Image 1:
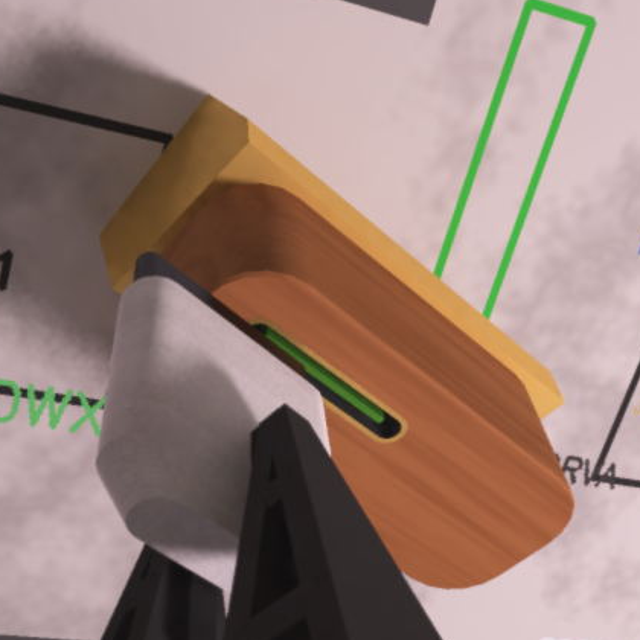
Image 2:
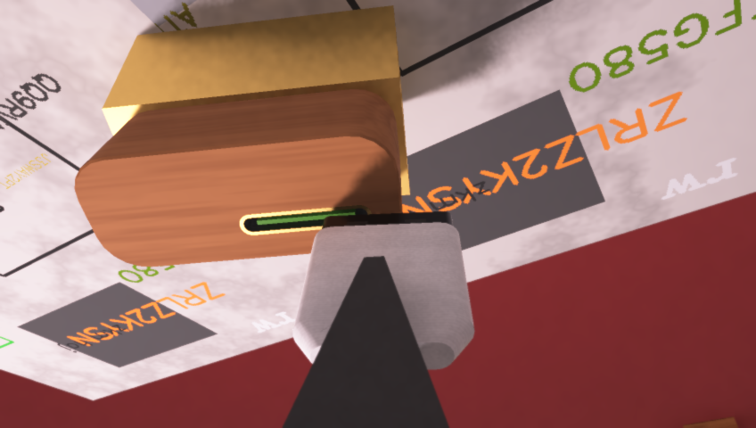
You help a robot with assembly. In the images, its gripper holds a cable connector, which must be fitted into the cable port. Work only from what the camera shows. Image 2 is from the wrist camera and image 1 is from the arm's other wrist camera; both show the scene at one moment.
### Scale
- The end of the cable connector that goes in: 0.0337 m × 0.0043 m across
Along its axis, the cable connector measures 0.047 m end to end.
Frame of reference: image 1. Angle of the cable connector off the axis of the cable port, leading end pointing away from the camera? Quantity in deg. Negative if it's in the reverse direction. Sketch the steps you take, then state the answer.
If it were straight, the cable connector would be seen about 34° from end-on
It's seen about 35° from end-on
Its tail end leans 35 - 34 = 1° away from the camera, so its leading end points towards the camera
=> -1
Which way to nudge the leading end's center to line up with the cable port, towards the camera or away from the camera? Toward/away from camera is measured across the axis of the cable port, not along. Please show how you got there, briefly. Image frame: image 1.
Image 1: leading end at (224, 319), cable port at (325, 383)
Image 2: leading end at (387, 219), cable port at (305, 220)
Let g be the gap along the axis, d the offset away from image 1's camera, and s the offset to the right in image 1
s ≈ -15.2 mm
In image 1 it looks -11.8 mm out along the axis: 0.62 g + 0.78 d + 0.06 s = -11.8
In image 2 it looks -4.8 mm out along the axis: 0.57 g - 0.31 d + 0.76 s = -4.8
Solving: g = 3.0 mm, d = -16.3 mm
=> Away
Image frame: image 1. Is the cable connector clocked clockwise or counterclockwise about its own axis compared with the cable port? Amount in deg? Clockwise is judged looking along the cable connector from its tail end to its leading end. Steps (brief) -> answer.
Across its leading end, its midline runs from (141, 256) to (299, 376)
Matched to the cable port, that would run from (138, 259) to (302, 374)
So it's rolled about 2° clockwise
=> Clockwise, 2°
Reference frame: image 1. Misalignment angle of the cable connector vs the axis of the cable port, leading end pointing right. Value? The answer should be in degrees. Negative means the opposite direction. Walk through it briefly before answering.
Leading end at (224, 319)
30 mm back along its center line: (227, 457)
If it were straight, that would be at (223, 454)
The difference has a component of 2.8 px right
At about 7.99 px/mm, that's 2.8 / 7.99 = 0.4 mm
Its tail end leans asin(0.4 / 30) = 1° that way, so its leading end points left
=> -1
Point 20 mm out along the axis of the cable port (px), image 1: (338, 468)
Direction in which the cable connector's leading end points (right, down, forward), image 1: [-0.02, -0.58, 0.82]
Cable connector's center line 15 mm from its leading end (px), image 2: (385, 254)
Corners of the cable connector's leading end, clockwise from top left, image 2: (323, 215), (450, 210), (450, 224), (326, 229)
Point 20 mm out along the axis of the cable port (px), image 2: (294, 267)
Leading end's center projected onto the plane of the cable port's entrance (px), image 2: (387, 213)
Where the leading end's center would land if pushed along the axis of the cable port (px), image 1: (224, 309)
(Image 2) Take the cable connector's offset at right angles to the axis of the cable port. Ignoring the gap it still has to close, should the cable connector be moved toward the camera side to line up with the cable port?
No
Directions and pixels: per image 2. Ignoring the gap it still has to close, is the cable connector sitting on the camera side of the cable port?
Yes
